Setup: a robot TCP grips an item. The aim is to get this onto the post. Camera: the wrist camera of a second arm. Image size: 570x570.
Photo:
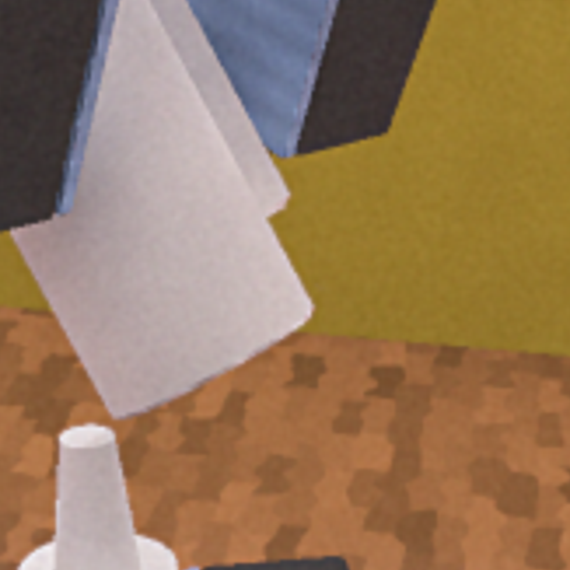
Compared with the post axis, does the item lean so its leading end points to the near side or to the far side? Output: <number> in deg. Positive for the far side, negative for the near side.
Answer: -17
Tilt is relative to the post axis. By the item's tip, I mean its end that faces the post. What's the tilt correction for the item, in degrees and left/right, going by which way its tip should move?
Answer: 25° left
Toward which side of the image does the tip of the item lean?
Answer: Right
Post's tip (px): (87, 436)
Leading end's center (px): (214, 366)
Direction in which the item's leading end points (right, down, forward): [0.48, 0.87, 0.12]
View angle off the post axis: 66 deg
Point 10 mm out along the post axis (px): (75, 282)
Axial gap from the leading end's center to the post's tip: 4.0 mm
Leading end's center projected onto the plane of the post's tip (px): (217, 426)
